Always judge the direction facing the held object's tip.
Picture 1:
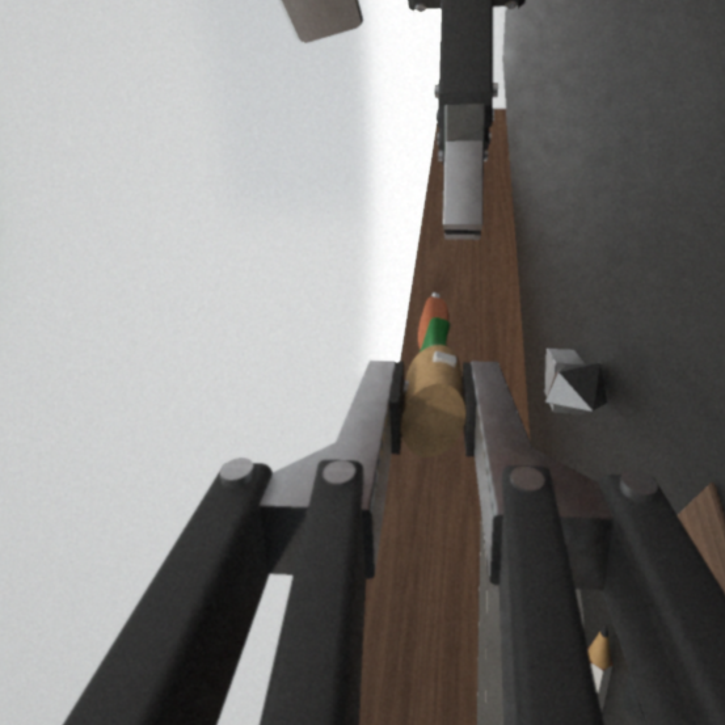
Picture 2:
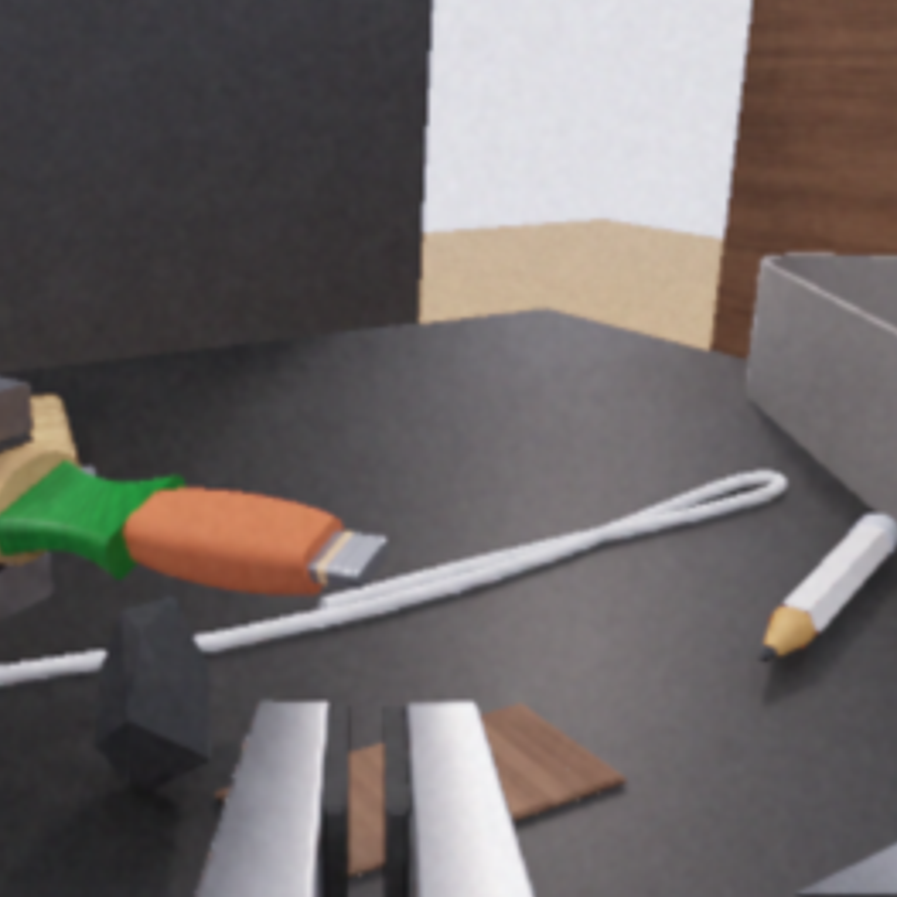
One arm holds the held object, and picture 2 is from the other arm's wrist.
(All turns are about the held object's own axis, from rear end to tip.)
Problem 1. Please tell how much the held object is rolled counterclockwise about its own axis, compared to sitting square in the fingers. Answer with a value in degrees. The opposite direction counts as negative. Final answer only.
17
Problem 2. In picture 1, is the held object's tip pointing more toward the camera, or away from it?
Away
